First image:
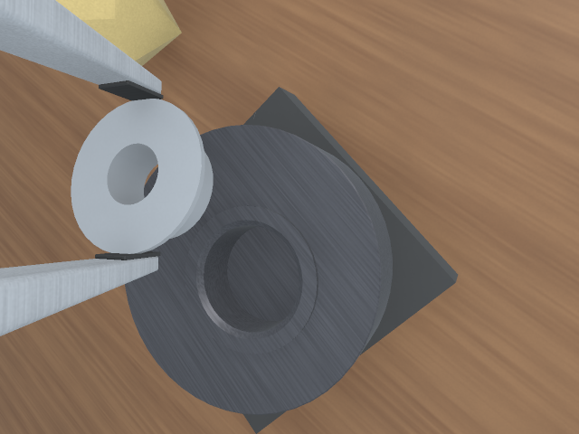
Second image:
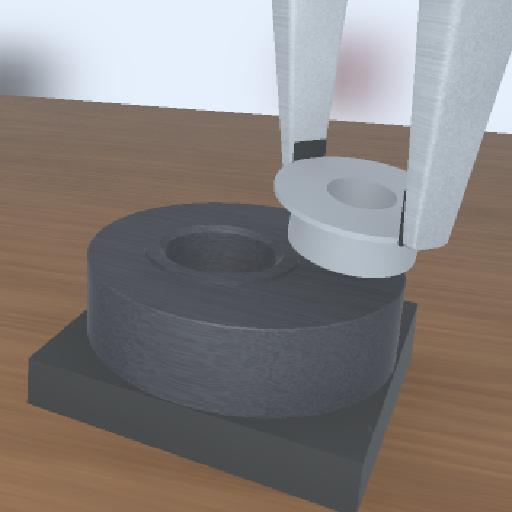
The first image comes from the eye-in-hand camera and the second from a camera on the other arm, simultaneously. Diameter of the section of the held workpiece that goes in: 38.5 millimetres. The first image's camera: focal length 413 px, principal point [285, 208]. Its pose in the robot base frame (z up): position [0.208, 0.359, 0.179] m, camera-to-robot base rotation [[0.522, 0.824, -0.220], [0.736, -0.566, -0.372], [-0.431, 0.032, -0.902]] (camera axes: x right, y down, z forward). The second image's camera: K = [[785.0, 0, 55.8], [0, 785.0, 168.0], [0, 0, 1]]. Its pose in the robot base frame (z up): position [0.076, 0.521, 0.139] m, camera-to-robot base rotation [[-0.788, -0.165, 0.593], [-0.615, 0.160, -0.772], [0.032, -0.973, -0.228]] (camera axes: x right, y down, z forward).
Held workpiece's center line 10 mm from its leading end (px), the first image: [148, 180]

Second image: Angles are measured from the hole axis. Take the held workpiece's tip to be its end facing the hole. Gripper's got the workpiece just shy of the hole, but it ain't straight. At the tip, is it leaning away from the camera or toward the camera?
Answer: Away
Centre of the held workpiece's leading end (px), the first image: [166, 186]
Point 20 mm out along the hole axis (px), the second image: [223, 193]
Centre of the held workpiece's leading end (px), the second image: [350, 243]
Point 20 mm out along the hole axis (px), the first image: [217, 287]
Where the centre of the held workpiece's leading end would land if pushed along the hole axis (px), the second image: [346, 275]
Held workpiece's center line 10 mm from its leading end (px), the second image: [356, 216]
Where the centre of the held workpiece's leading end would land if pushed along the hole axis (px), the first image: [185, 189]

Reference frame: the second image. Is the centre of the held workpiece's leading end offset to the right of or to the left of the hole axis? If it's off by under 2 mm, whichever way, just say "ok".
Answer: Right

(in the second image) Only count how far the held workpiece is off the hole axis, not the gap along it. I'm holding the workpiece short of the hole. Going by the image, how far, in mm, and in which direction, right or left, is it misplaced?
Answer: 41.1 mm, right
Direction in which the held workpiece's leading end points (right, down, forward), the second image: [-0.03, 0.89, 0.45]
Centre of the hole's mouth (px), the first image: [246, 279]
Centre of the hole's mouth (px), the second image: [220, 247]
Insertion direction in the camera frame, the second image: [0.01, 0.95, 0.30]

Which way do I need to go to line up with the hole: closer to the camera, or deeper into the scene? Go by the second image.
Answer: Deeper into the scene.

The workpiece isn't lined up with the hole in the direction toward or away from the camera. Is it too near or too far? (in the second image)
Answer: Too near
